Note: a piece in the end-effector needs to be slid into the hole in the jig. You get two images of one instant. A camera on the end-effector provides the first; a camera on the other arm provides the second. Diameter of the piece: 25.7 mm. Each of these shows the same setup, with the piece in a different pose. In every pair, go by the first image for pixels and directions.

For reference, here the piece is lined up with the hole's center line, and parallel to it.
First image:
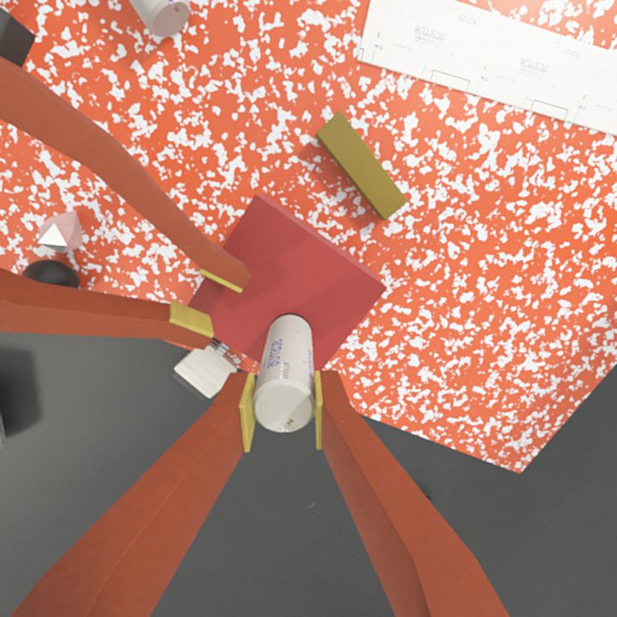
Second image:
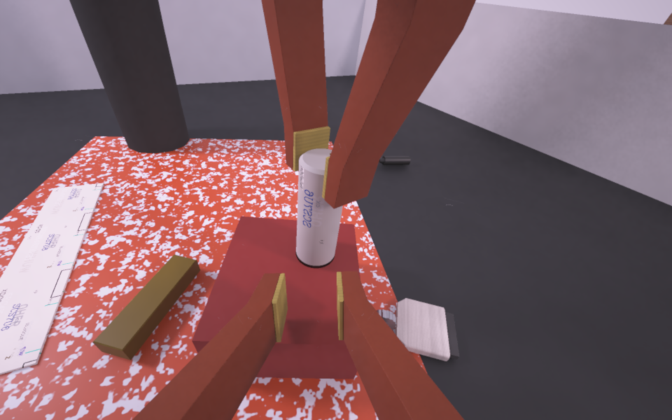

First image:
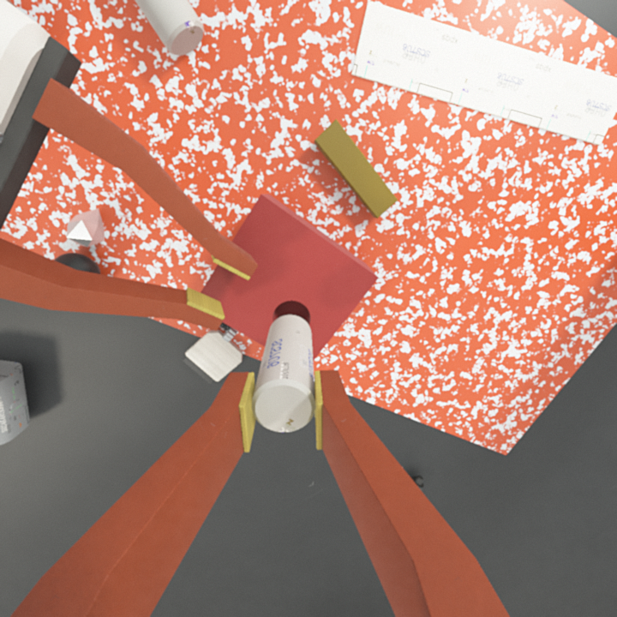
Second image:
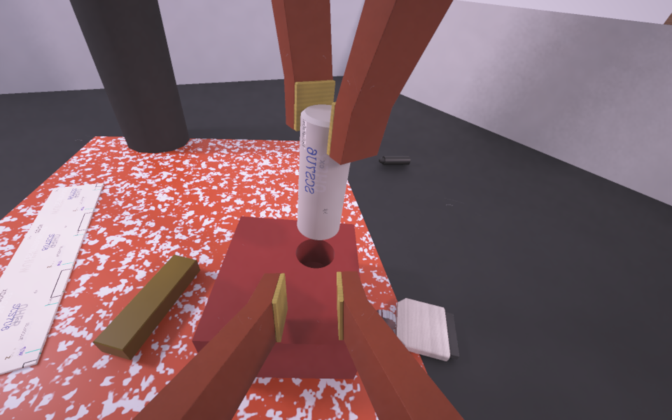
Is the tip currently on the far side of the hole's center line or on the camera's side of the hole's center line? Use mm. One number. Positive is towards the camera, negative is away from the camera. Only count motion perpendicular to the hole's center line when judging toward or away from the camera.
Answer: -0.2
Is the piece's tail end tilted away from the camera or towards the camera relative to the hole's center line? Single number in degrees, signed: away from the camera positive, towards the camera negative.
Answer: 0
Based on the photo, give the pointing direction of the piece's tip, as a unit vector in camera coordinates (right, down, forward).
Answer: [-0.03, -0.32, 0.95]

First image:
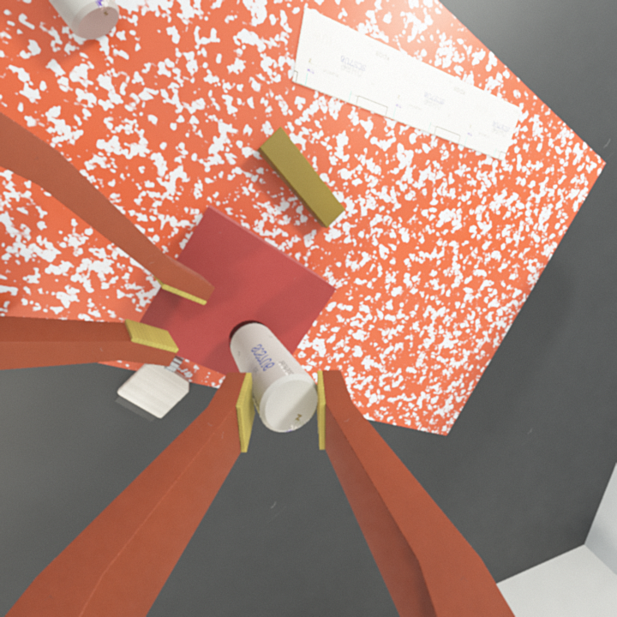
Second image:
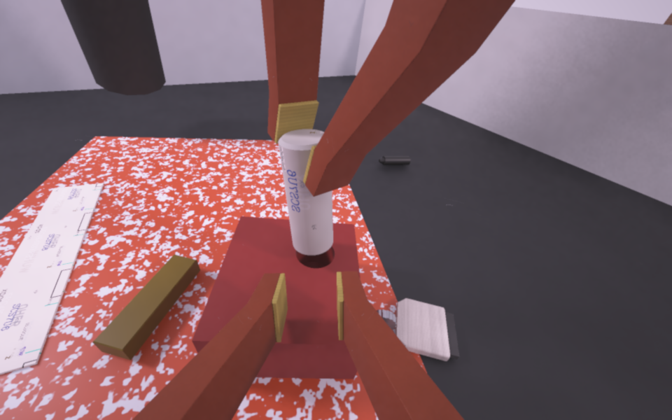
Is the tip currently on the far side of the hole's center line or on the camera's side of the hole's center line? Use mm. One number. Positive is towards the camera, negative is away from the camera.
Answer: +2.1
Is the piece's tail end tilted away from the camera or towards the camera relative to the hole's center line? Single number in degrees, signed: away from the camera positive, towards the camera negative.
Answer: -3
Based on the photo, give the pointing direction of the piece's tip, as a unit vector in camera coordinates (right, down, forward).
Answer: [-0.41, -0.23, 0.88]
